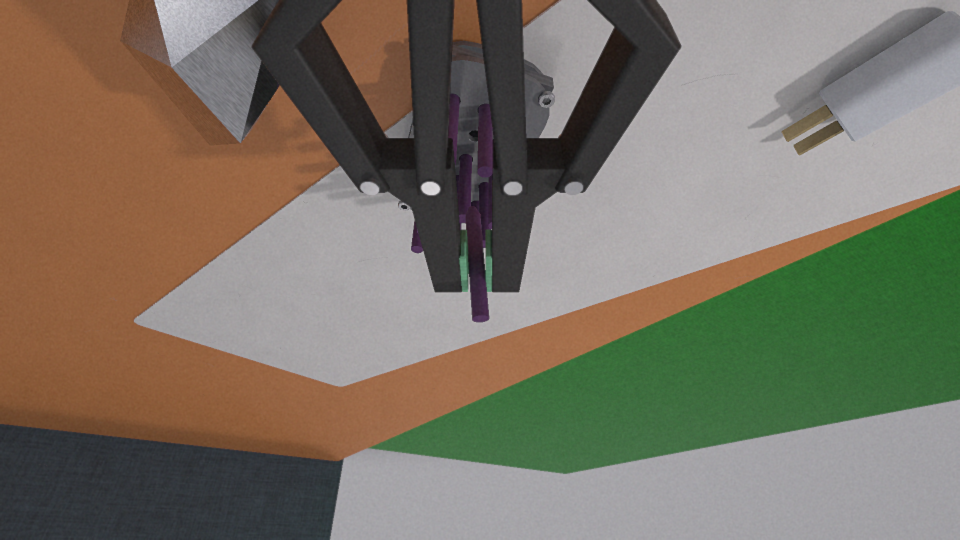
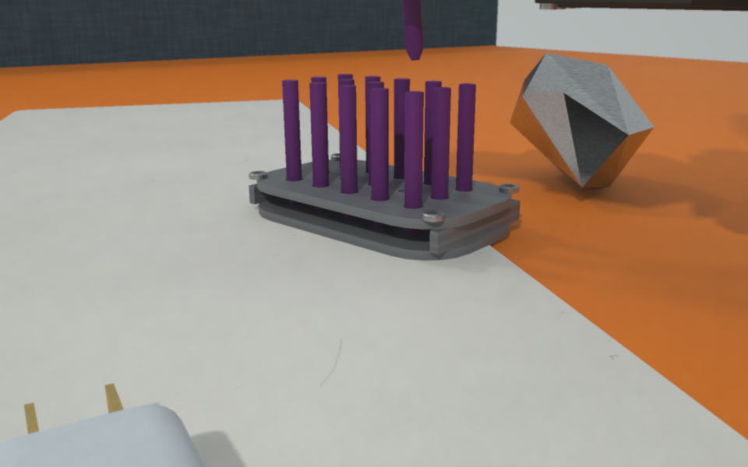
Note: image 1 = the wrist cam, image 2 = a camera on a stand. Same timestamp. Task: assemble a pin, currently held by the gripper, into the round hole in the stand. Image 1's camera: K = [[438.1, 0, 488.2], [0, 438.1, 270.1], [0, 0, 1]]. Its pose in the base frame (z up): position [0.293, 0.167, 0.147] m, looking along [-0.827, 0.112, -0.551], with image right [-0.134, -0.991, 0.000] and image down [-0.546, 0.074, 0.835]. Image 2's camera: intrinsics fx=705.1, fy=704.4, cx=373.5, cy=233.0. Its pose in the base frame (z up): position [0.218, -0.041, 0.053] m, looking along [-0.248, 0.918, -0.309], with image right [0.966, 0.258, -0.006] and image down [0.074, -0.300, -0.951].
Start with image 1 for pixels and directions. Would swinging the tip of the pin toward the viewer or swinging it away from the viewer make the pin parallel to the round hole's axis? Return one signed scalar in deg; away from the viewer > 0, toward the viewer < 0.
3
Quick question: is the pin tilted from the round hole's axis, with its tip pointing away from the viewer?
no
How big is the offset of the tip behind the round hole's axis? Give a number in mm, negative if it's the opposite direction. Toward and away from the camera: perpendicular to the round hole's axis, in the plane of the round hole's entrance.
-2.4
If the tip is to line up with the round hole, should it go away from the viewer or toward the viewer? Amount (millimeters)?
away, 2.4 mm
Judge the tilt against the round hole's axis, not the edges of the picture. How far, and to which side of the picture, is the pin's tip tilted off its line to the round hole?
5° to the left
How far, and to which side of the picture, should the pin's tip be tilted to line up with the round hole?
5° to the right
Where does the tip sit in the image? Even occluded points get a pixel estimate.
x=472, y=208
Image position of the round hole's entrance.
x=475, y=136
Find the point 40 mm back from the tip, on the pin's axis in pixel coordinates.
x=479, y=303
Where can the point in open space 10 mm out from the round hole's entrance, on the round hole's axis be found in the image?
x=474, y=151
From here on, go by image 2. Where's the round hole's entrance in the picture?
x=406, y=190
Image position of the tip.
x=415, y=59
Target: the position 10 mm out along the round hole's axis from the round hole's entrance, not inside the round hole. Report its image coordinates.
x=407, y=161
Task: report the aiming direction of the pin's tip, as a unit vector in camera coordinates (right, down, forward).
[0.09, 0.93, 0.36]
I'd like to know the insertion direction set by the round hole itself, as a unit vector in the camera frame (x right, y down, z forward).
[0.01, 0.95, 0.31]
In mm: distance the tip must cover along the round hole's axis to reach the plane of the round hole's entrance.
43.9 mm
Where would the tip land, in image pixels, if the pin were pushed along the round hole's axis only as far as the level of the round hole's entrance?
x=413, y=190
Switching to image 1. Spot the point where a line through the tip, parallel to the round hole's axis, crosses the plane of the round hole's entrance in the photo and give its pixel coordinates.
x=474, y=131
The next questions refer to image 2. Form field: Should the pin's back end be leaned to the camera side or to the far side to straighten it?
The back end should be leaned 3° to the far side.
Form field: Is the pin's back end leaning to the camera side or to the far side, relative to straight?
The back end leans 3° to the camera side.
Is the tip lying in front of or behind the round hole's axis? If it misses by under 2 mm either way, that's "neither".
neither
